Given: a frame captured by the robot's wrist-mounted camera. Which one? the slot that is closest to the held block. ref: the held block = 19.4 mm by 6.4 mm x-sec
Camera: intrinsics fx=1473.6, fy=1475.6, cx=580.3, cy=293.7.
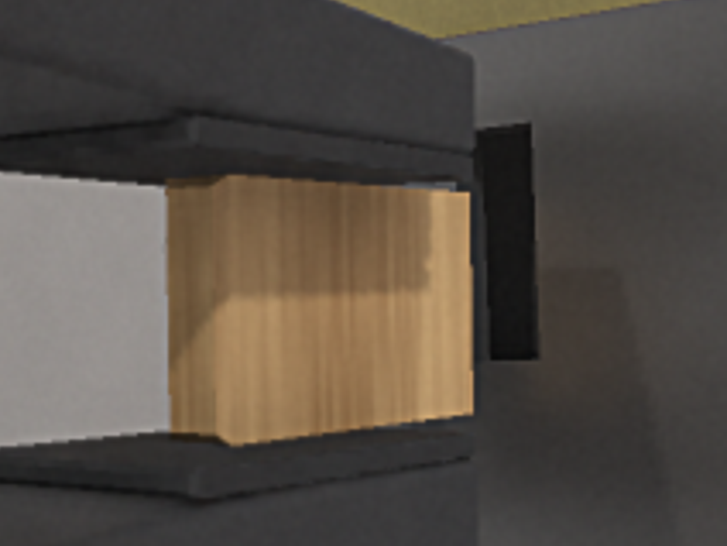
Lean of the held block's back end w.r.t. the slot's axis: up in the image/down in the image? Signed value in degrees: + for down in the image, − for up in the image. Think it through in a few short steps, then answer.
Tip at (447, 303)
30 mm back along its center line: (194, 310)
If it were straight, that would be at (203, 303)
The difference has a component of 7.5 px down in the image
At about 13.83 px/mm, that's 7.5 / 13.83 = 0.5 mm
Its back end leans asin(0.5 / 30) = 1° that way, so its tip points up in the image
Answer: 1

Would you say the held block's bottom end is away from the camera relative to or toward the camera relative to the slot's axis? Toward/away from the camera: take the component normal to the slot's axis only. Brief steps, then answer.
Tip at (447, 303), slot at (496, 243)
Gap along the axis ≈ 4.1 mm
Pushed straight in, it lands at (473, 303)
Its miss has a component of 21.0 px away from the camera
Scale that way ≈ 9.02 px/mm
Offset = 21.0 / 9.02 = 2.3 mm
Answer: Away

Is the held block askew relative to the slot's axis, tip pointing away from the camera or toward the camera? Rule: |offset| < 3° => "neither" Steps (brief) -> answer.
If it were straight, the held block would be seen about 36° from end-on
It's seen about 38° from end-on
Its back end leans 38 - 36 = 2° away from the camera, so its tip points toward the camera
Answer: neither

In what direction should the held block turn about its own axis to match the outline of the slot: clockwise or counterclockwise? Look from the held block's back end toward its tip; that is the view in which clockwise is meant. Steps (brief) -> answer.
Across its tip, its midline runs from (446, 204) to (449, 402)
Matched to the slot, that would run from (443, 204) to (452, 402)
So it's rolled about 2° clockwise
Answer: Counterclockwise
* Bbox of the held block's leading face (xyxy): [425, 203, 471, 403]
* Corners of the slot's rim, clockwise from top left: (454, 131), (531, 122), (540, 360), (462, 362)
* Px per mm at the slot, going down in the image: 11.0
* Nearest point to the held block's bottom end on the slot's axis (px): (471, 242)
